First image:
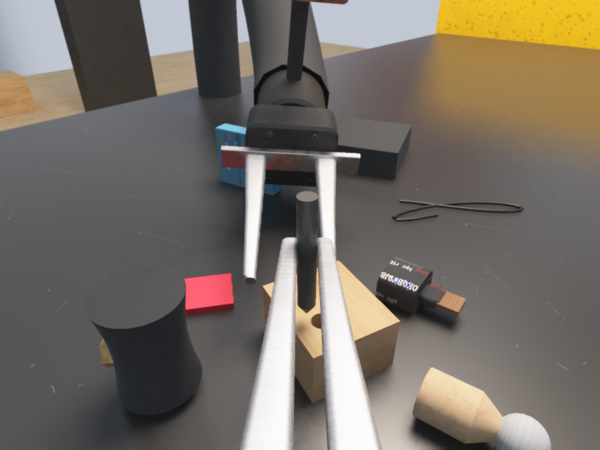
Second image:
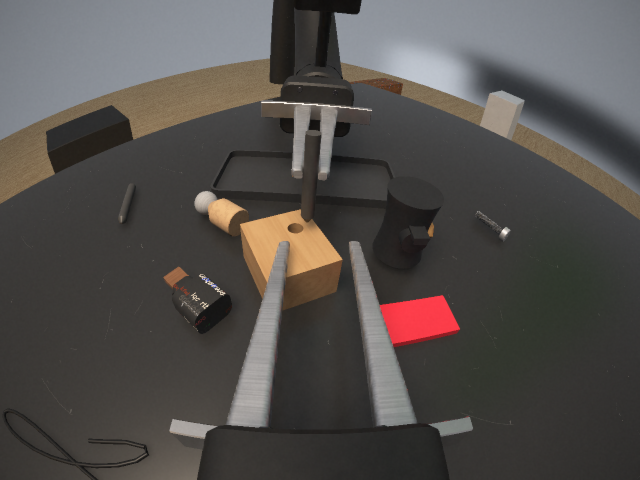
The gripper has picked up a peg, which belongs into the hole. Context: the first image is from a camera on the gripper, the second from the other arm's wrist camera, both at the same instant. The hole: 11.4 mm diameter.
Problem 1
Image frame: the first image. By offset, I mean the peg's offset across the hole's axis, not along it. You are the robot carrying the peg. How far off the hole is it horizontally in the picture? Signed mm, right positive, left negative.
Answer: -8.0 mm
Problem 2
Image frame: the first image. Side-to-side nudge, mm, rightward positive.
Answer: 8.0 mm
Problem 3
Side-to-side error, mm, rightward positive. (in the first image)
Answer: -8.0 mm
